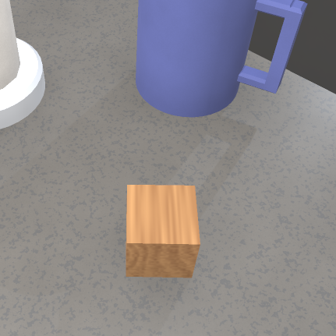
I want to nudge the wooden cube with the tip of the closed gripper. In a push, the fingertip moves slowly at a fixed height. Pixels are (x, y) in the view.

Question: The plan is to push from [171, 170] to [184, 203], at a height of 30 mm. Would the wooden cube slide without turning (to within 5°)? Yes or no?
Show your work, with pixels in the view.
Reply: In the view, it goes mostly down.
The center of mass is at [159, 231]. Projected to the push's height, it's at [161, 220].
The push's line passes right of the center of mass.
Pushing down, right of the center of mass, turns it clockwise.
Answer: No
